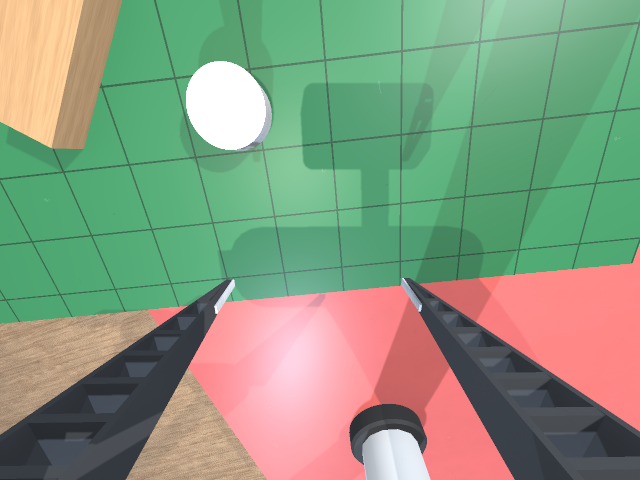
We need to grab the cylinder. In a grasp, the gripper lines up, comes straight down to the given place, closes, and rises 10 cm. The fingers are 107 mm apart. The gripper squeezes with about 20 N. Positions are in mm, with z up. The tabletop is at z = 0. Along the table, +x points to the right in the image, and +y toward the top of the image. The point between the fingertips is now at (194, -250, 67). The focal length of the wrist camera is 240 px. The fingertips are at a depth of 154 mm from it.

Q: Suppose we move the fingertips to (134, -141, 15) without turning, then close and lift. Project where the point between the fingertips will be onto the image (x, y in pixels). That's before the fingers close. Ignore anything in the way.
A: (231, 107)

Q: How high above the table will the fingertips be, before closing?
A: 15 mm

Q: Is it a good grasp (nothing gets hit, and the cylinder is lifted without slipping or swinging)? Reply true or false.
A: true
